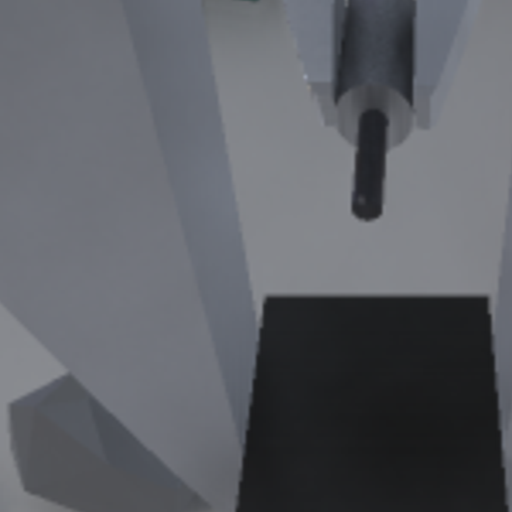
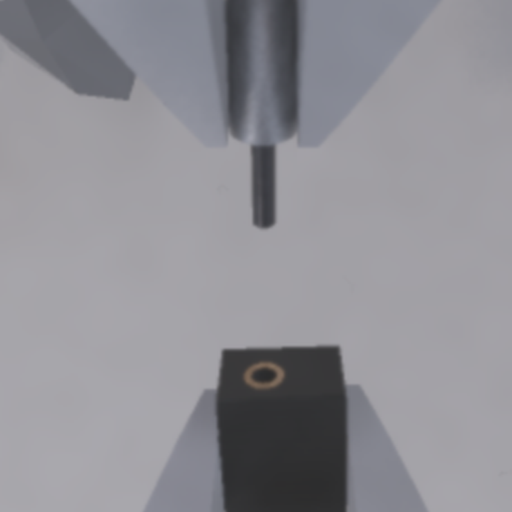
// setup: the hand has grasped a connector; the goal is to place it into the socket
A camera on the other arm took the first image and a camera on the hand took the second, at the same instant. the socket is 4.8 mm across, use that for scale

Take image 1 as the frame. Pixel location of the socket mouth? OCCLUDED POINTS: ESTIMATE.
[349, 340]
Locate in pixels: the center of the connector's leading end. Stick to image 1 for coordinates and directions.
[366, 212]
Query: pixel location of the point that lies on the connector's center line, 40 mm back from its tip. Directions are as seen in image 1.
[381, 20]
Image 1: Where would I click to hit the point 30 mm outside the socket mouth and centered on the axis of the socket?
[356, 185]
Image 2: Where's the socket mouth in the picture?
[264, 375]
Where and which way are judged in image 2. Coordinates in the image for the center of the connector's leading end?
[264, 224]
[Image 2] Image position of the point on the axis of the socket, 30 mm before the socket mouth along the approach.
[256, 223]
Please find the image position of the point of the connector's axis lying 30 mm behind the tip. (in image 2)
[262, 57]
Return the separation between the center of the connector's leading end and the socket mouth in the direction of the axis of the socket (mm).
28.4 mm
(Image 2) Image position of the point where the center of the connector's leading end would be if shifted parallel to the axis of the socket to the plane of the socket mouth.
[271, 365]
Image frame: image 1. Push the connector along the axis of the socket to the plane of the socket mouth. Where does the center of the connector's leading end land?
[361, 361]
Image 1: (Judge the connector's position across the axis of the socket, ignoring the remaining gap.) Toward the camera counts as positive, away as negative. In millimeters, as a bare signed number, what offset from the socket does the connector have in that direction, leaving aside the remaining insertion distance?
-2.7
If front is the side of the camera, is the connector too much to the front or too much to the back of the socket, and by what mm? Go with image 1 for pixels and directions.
Too much to the back, 2.7 mm.
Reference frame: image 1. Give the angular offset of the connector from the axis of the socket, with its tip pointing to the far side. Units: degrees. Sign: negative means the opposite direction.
9
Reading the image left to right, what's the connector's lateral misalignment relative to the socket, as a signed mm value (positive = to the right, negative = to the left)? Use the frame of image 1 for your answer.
+1.4 mm
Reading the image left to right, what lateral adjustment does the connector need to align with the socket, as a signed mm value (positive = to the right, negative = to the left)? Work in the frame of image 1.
-1.4 mm
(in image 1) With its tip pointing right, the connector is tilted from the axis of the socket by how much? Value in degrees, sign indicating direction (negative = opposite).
-2
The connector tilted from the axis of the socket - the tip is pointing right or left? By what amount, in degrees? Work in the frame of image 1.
Left, 2 degrees
